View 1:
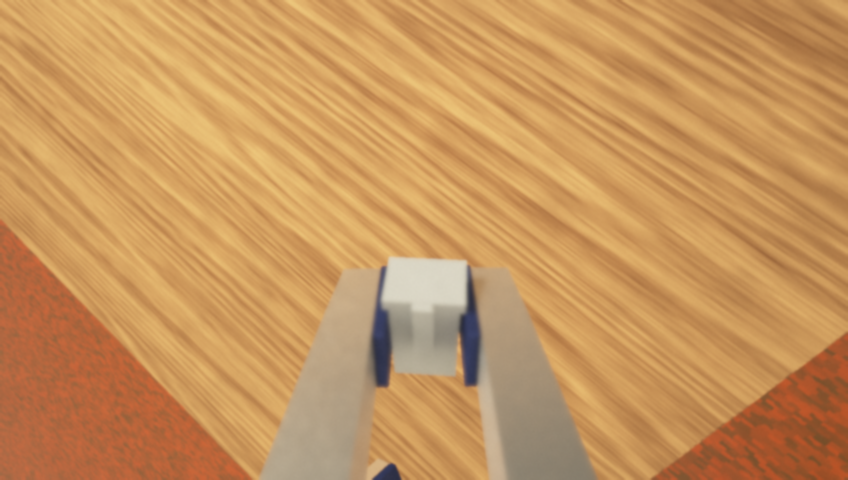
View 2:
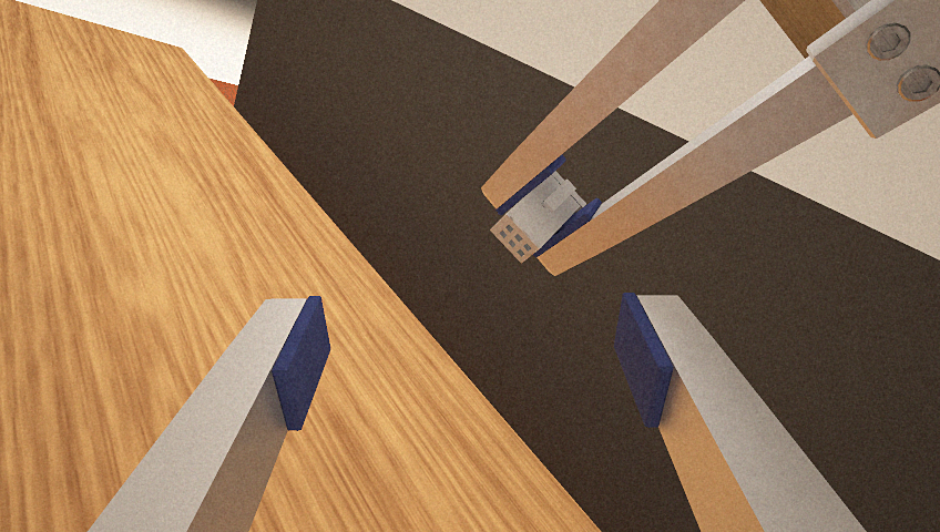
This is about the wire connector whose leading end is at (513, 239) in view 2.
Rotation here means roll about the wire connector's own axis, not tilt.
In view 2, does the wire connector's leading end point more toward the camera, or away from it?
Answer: toward
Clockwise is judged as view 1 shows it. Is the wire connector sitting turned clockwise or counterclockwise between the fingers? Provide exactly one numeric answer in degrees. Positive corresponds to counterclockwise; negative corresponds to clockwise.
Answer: -5
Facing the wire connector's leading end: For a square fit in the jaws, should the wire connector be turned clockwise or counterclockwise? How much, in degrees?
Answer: clockwise, 5°
